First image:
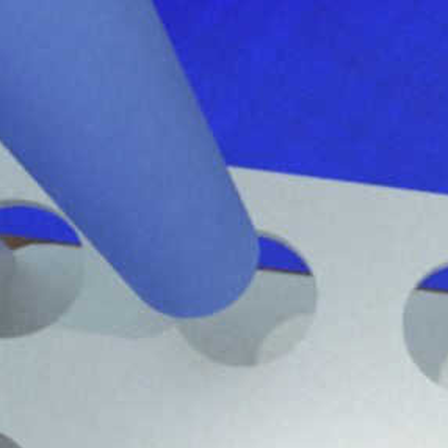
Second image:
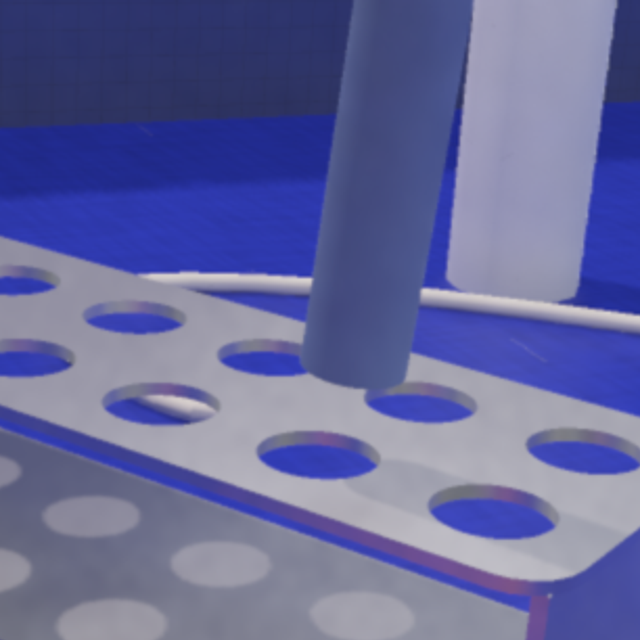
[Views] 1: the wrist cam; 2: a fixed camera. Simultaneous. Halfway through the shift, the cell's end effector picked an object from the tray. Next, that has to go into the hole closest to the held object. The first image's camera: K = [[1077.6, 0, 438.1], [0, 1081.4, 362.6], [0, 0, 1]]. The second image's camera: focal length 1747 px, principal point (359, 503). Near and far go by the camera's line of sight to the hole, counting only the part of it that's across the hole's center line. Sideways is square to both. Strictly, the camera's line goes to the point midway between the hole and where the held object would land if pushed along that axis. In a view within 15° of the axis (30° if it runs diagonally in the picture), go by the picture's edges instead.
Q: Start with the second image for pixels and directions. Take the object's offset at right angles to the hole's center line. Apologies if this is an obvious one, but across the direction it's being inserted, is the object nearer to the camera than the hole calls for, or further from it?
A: nearer

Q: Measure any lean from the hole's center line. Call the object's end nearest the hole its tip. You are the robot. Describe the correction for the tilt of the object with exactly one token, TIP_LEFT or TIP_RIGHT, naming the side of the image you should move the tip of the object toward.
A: TIP_RIGHT

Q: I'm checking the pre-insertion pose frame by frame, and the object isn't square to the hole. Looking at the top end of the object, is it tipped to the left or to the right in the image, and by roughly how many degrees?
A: To the right, about 4°

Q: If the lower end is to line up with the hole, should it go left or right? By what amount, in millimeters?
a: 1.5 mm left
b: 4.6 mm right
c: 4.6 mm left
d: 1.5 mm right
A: c

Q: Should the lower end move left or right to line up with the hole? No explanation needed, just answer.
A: Left

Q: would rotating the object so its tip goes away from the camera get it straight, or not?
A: no

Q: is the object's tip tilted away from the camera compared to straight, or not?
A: yes

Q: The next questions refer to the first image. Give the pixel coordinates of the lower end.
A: (191, 253)

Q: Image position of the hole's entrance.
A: (244, 296)

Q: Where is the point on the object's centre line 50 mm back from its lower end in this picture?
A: (60, 52)

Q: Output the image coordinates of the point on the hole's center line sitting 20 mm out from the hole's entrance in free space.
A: (230, 248)

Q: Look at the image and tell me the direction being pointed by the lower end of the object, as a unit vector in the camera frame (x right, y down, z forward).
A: [0.00, 0.24, 0.97]

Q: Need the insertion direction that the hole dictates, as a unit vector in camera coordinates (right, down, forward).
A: [-0.09, 0.24, 0.97]

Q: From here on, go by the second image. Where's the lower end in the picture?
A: (353, 367)

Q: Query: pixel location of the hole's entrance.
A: (318, 454)

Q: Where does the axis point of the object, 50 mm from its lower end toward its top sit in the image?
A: (404, 61)

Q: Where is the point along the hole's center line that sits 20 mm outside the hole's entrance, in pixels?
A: (326, 341)

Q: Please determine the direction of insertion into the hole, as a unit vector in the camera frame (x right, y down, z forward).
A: [-0.08, 0.91, 0.41]

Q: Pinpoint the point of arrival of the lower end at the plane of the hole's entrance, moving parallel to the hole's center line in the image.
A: (345, 462)

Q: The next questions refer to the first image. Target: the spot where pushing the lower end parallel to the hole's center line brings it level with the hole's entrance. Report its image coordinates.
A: (207, 293)
